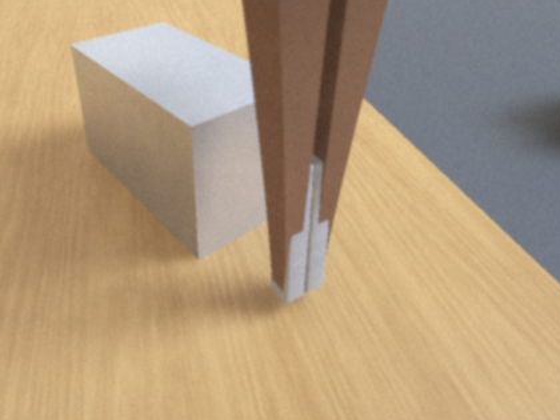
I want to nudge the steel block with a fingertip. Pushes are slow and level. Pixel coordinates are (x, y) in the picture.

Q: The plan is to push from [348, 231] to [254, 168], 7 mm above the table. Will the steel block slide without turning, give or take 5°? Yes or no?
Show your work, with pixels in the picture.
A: In the picture, it goes mostly left.
The center of mass is at [178, 123]. Projected to the push's height, it's at [180, 160].
The push's line passes above the center of mass.
Pushing left, above the center of mass, turns it counterclockwise.
Answer: No
